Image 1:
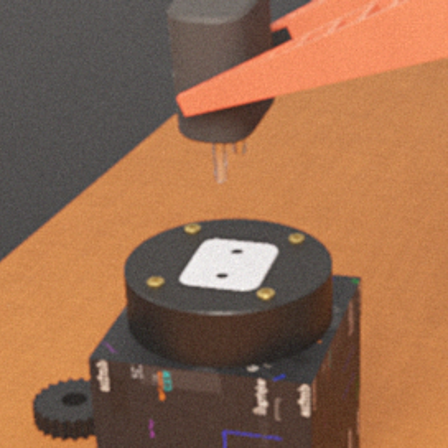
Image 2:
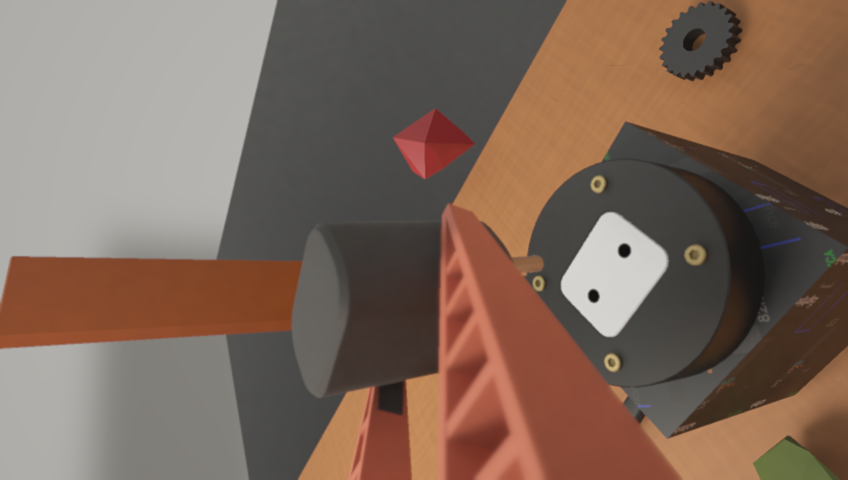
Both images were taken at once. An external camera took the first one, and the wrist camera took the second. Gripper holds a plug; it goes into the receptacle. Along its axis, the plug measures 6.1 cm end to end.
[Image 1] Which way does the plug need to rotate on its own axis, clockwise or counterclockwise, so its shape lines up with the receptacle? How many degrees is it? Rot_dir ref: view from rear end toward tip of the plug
counterclockwise, 3.3°
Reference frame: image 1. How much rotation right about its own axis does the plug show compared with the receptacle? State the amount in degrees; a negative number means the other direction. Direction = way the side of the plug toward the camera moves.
-3.3
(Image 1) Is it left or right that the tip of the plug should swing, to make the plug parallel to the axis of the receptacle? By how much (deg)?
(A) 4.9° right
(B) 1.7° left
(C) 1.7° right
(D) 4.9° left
B
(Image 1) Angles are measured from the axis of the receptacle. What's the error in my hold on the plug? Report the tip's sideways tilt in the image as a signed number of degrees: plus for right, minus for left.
1.7°
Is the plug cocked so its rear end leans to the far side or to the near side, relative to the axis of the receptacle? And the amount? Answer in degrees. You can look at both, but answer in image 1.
near side, 5.3°
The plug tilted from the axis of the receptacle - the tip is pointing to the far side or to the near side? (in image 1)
far side
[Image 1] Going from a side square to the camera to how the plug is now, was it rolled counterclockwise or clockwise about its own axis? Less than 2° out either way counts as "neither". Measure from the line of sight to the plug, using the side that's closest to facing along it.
clockwise
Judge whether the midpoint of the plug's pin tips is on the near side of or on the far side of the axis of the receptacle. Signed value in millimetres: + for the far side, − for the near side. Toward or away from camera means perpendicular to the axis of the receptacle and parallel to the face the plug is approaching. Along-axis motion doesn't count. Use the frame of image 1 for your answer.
-3.9
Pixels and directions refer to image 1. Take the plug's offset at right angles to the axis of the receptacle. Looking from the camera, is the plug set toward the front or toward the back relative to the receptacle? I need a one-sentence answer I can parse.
It is set toward the front.
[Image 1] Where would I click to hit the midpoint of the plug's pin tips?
(230, 165)
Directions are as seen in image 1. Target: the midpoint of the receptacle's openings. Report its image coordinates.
(229, 263)
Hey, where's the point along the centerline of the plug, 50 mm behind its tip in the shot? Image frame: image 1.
(221, 26)
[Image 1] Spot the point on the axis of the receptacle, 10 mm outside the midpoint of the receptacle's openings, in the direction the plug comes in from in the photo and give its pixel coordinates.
(228, 237)
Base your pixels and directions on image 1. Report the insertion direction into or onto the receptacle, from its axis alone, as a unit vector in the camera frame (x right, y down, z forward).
[0.03, 0.85, 0.53]
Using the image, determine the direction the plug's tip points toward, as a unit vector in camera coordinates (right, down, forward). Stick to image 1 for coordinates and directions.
[0.06, 0.79, 0.60]
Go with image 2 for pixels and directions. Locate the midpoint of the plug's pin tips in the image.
(524, 288)
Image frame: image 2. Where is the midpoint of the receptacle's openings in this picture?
(608, 273)
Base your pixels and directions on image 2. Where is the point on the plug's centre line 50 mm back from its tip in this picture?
(360, 307)
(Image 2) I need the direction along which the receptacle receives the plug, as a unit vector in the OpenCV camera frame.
[0.83, 0.04, 0.56]
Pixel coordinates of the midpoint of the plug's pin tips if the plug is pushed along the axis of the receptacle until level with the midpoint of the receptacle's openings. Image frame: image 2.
(609, 287)
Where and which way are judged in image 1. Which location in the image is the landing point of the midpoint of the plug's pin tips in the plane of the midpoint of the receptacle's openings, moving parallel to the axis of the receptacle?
(234, 268)
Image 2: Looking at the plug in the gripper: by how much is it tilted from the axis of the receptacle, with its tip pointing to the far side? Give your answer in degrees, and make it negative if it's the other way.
-3.6
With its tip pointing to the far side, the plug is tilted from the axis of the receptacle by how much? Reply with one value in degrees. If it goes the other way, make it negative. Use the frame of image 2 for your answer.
-3.6
